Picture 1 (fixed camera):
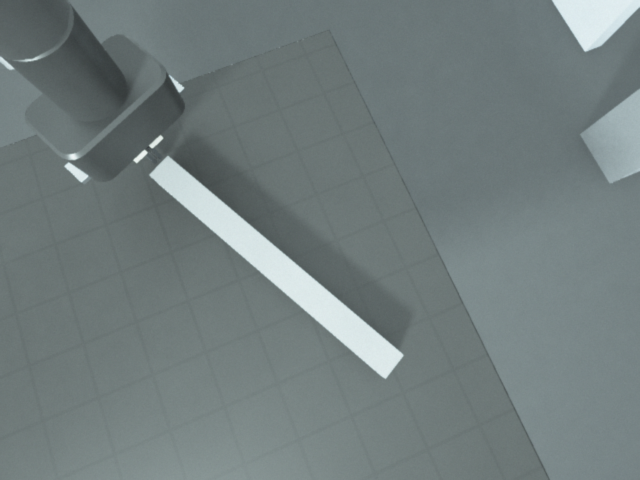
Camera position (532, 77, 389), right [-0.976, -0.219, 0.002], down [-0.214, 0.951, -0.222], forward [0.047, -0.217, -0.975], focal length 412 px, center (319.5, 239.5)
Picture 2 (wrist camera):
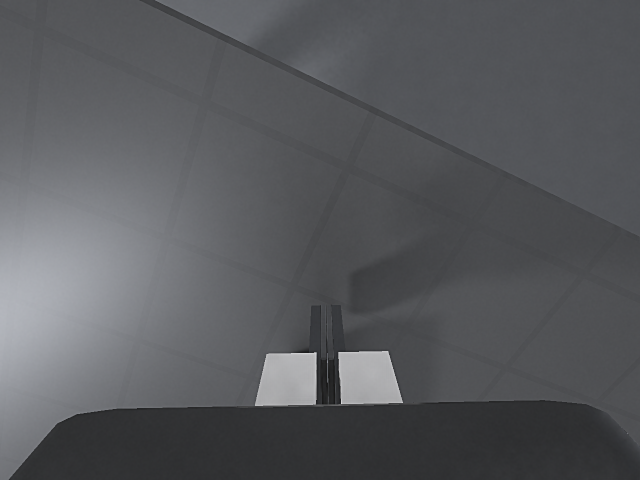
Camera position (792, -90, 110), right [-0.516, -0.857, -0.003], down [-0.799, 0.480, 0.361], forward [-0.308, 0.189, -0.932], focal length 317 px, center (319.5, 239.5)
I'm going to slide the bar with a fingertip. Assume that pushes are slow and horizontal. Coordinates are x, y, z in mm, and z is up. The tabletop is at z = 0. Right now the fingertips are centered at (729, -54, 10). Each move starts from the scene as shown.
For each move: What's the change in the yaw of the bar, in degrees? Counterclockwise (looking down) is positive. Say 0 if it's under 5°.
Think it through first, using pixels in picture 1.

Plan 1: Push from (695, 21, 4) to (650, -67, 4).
Center of mass: (271, 263)
Path: (165, 236) to (235, 162)
Looking along the push, its line passes 98 mm left of the center of mass.
Pushing on the left turns it clockwise.
Answer: -24

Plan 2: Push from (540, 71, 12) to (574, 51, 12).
Center of mass: (271, 263)
Path: (311, 325) to (280, 294)
Looking along the push, its line passes 15 mm left of the center of mass.
The fingertip meets that side 86° from head-on, so it slides along it, and the force ends up near the center of mass.
Answer: 0

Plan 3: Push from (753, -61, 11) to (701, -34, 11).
Center of mass: (271, 263)
Path: (132, 144) to (173, 179)
The line of the push goes through the center of mass.
That leaves almost no lever to turn it.
Answer: 0

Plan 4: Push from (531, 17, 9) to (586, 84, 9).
Center of mass: (271, 263)
Path: (334, 268) to (258, 327)
Looking along the push, its line passes 39 mm left of the center of mass.
Pushing on the left turns it clockwise.
Answer: -27

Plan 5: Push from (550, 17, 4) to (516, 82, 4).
Center of mass: (271, 263)
Path: (313, 265) to (335, 342)
Looking along the push, its line passes 37 mm left of the center of mass.
Pushing on the left turns it clockwise.
Answer: -11

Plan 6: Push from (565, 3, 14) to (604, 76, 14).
Center of mass: (271, 263)
Path: (301, 245) to (240, 314)
Looking along the push, its line passes 10 mm left of the center of mass.
Pushing on the left turns it clockwise.
Answer: -21
